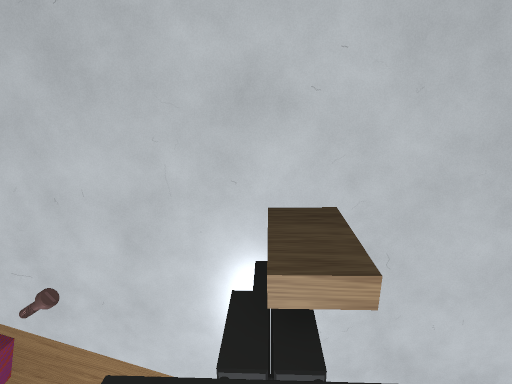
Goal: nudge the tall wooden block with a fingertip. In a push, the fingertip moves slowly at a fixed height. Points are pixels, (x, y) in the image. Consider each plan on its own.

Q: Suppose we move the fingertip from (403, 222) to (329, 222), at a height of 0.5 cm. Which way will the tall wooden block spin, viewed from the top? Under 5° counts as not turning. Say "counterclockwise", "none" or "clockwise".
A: none

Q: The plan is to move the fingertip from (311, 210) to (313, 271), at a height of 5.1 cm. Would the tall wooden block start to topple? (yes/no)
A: yes

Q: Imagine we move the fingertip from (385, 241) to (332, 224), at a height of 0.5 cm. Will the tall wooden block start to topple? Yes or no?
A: No
